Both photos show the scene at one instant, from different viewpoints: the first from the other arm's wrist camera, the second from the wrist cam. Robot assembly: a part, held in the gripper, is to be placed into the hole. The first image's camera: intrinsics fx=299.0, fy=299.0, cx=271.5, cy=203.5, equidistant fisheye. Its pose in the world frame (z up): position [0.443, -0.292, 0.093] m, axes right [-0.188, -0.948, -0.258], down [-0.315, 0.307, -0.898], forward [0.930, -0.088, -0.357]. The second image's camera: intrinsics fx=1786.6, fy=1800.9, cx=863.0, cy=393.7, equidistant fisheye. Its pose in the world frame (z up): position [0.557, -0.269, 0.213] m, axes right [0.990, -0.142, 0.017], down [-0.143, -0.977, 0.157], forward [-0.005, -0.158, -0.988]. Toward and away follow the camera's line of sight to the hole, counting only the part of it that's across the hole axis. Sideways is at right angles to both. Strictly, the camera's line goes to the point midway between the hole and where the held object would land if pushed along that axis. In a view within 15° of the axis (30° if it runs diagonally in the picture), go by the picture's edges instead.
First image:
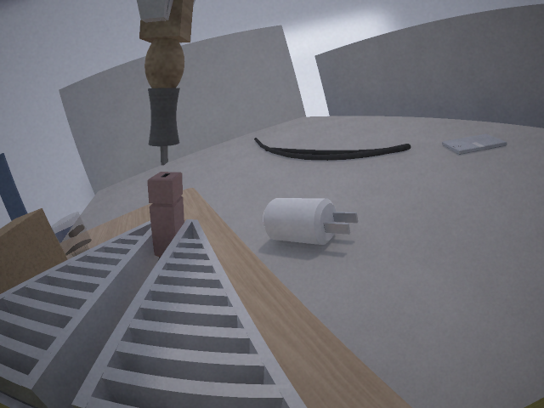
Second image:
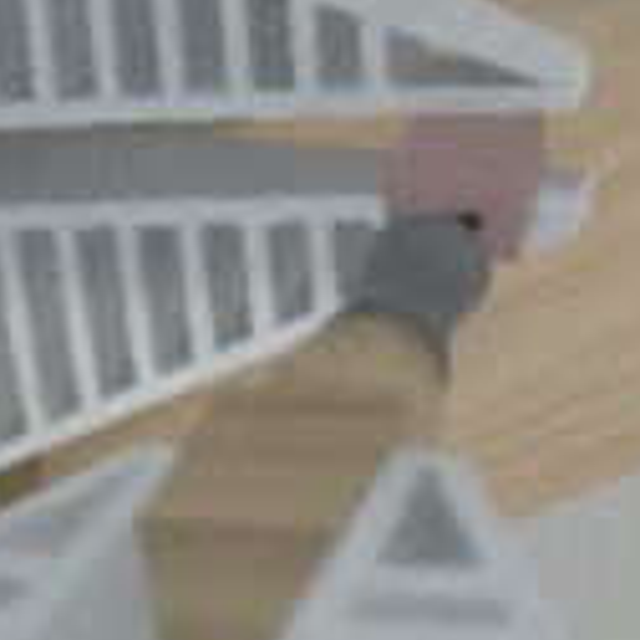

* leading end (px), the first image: (164, 163)
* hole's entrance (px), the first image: (165, 175)
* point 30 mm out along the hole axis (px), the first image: (165, 69)
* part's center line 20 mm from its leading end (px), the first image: (163, 92)
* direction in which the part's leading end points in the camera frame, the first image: [-0.06, 0.93, 0.36]
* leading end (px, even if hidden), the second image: (444, 237)
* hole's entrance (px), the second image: (450, 222)
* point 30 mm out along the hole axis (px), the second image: (386, 400)
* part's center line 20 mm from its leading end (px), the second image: (381, 358)
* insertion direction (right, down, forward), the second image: [-0.08, -0.45, 0.89]
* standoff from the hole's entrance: 3 mm
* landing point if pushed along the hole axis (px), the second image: (450, 221)
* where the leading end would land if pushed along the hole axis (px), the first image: (165, 175)

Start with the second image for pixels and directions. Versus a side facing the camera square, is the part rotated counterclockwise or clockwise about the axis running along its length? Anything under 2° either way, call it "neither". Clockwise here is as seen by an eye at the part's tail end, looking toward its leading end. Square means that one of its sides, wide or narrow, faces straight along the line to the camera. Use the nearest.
counterclockwise

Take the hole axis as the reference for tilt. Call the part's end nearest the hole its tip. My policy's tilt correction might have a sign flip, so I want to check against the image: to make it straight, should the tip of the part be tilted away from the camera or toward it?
The tip should be tilted away from the camera.

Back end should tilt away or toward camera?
toward

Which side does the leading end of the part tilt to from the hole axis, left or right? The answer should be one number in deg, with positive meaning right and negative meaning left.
3

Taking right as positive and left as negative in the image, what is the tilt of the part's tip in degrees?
3°

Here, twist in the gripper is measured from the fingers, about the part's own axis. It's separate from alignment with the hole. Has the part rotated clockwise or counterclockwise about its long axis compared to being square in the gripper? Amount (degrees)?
0°
